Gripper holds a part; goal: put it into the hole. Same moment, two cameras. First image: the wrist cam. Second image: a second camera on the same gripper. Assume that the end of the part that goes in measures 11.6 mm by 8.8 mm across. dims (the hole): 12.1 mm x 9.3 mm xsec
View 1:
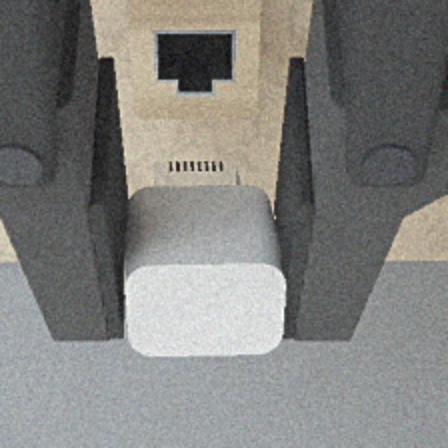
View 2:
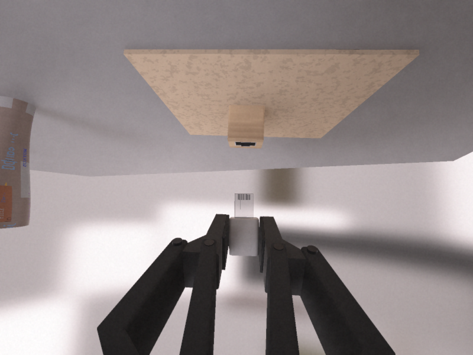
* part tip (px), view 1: (195, 182)
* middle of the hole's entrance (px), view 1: (194, 56)
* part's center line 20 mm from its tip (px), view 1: (200, 245)
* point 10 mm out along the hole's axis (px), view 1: (194, 75)
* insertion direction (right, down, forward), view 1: [0.00, -0.62, 0.79]
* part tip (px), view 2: (243, 193)
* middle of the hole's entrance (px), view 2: (245, 143)
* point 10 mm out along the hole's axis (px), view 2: (244, 159)
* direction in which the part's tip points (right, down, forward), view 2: [0.01, -0.99, 0.14]
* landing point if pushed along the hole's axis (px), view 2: (245, 147)
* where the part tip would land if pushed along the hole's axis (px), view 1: (196, 112)
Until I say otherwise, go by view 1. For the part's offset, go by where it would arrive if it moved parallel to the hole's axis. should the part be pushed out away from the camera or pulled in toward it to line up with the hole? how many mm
pulled in toward the camera, 9.0 mm
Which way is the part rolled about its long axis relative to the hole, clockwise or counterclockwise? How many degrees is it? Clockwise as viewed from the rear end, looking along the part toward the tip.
0°
